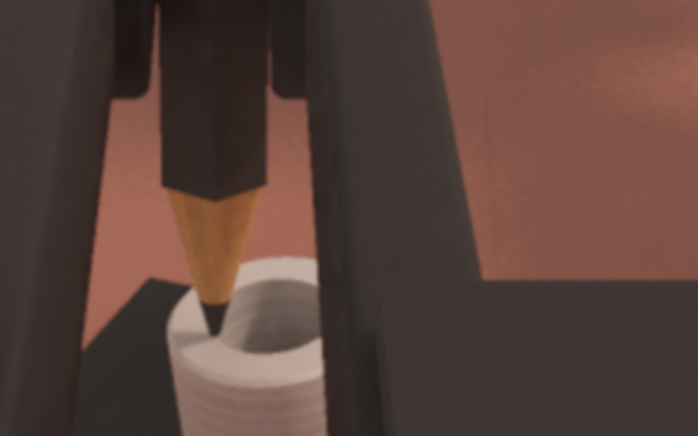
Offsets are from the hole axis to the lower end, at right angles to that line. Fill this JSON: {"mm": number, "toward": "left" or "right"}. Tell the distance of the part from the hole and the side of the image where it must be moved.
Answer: {"mm": 4.4, "toward": "right"}
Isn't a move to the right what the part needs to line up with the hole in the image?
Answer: Yes
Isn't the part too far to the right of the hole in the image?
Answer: No
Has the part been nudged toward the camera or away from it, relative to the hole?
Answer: Toward it
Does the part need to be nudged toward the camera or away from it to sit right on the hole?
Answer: Away from it
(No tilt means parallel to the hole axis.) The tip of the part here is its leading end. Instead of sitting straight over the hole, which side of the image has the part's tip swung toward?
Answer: Left
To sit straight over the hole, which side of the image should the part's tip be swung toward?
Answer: Right
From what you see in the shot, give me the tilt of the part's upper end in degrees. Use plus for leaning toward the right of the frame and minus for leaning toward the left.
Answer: 7°
